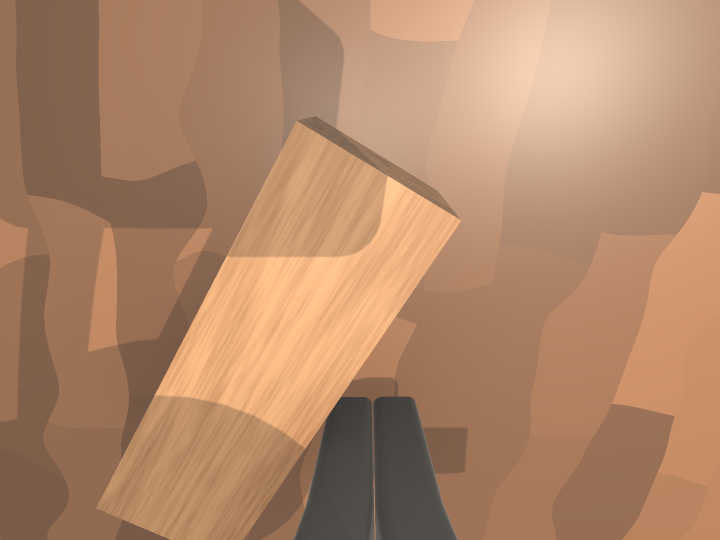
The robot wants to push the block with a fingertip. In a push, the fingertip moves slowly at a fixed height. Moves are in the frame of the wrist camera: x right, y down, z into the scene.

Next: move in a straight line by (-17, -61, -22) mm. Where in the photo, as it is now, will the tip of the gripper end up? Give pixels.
(287, 157)

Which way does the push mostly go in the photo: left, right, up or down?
up

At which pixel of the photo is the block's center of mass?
(270, 346)

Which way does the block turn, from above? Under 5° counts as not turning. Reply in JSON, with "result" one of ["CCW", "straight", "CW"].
{"result": "CCW"}

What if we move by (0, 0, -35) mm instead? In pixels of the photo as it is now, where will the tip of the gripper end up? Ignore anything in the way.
(379, 512)

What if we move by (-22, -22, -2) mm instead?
(280, 343)
